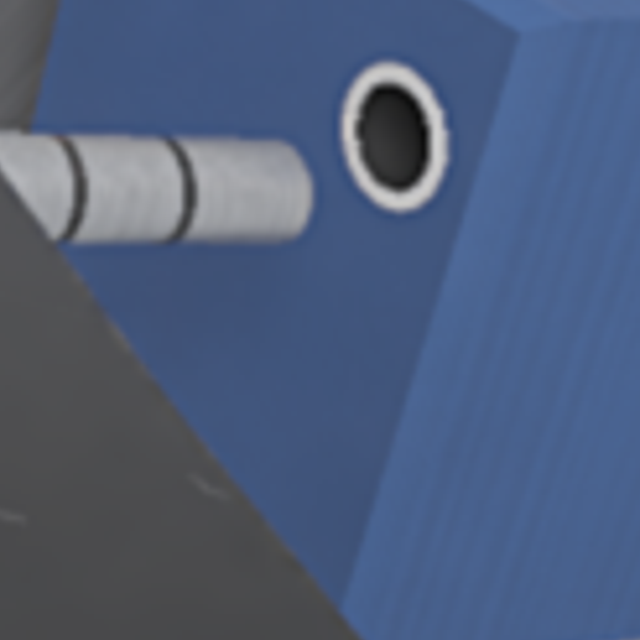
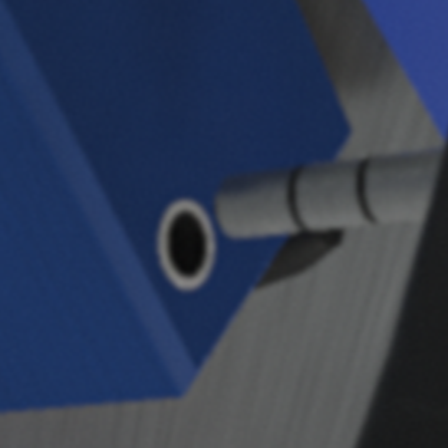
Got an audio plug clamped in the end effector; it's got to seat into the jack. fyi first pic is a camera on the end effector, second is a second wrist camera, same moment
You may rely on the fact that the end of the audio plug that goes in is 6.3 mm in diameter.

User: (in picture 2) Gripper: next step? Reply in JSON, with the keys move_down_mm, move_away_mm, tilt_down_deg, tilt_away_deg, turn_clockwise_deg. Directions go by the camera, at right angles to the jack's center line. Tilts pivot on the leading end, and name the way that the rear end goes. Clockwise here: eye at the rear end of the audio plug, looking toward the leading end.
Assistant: {"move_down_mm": 3.1, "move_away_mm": 1.9, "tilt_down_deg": -2, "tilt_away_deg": -2, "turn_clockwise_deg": 0}
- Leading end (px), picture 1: (288, 191)
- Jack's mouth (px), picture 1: (392, 136)
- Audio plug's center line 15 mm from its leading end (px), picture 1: (80, 188)
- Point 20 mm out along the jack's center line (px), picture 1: (118, 145)
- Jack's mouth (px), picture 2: (187, 244)
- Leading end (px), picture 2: (226, 206)
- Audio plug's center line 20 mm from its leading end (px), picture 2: (403, 185)
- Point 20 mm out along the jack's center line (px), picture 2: (352, 220)
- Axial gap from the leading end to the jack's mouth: 6.7 mm
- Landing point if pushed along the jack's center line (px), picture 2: (172, 215)
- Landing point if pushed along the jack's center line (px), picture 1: (377, 187)
